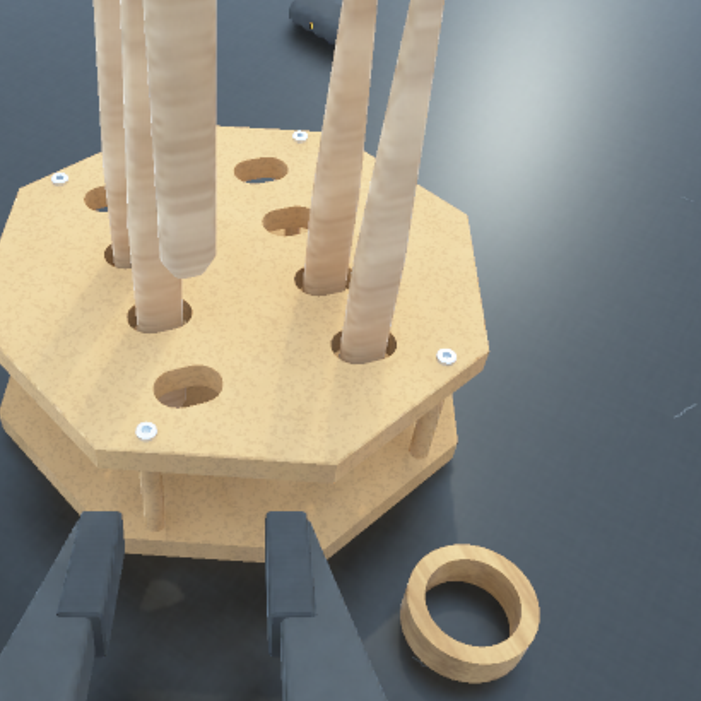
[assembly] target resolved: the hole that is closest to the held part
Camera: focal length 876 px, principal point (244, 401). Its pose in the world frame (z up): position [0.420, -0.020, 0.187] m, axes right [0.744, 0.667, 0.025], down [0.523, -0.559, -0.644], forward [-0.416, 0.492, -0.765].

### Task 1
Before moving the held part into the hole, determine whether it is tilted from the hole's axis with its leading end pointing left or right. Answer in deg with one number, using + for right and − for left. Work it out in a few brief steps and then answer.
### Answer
Leading end at (188, 270)
30 mm back along its center line: (184, 137)
If it were straight, that would be at (184, 137)
The difference has a component of 0.4 px left
At about 5.86 px/mm, that's 0.4 / 5.86 = 0.1 mm
Its top leans asin(0.1 / 30) = 0° that way
Answer: 0
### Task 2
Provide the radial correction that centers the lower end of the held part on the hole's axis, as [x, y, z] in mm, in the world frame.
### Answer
[2.5, -3.8, 0.0]
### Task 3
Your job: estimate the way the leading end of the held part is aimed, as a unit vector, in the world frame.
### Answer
[0.00, 0.00, -1.00]
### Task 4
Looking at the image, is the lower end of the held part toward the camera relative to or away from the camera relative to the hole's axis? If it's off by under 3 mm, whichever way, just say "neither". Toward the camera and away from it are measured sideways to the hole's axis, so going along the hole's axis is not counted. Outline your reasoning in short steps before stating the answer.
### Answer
Leading end at (188, 270), hole at (188, 386)
Gap along the axis ≈ 29.5 mm
Pushed straight in, it lands at (192, 371)
Its miss has a component of 15.0 px away from the camera
Scale that way ≈ 3.38 px/mm
Offset = 15.0 / 3.38 = 4.4 mm
Answer: Away
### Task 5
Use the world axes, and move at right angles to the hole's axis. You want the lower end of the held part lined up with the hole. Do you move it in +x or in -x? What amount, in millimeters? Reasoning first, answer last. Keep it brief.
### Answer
Move right ≈ -1.0 mm, along [0.70, 0.72, 0.00]
Move away from the camera ≈ -4.4 mm, along [-0.72, 0.70, 0.00]
x: -1.0 × 0.7 + -4.4 × -0.72 = 2.5 mm
Answer: +x, 2.5 mm
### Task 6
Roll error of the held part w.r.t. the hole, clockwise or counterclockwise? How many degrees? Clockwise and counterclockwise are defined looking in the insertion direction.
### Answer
0 deg
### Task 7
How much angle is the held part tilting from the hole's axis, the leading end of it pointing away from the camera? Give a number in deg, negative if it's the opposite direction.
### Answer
0
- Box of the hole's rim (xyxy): [153, 365, 222, 408]
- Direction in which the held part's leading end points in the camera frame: [-0.02, 0.64, 0.77]
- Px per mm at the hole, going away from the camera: 3.4
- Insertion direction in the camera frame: [-0.02, 0.64, 0.76]
